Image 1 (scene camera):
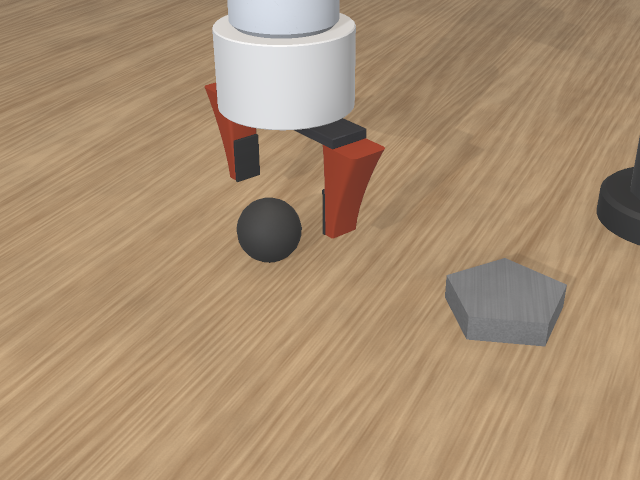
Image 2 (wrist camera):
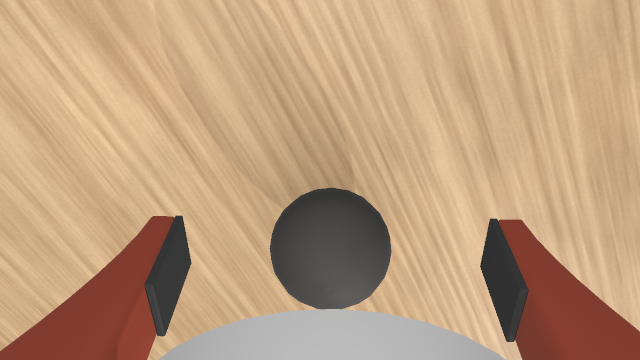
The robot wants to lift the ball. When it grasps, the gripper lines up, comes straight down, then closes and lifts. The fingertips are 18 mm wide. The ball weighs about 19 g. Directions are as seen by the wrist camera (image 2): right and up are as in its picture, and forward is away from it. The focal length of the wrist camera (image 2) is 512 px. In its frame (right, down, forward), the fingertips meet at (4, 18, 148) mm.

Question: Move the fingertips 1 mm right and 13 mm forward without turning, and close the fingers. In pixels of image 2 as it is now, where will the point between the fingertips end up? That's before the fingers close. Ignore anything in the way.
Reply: (337, 234)

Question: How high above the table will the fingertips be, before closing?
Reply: 23 mm

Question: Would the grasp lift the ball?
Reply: Yes
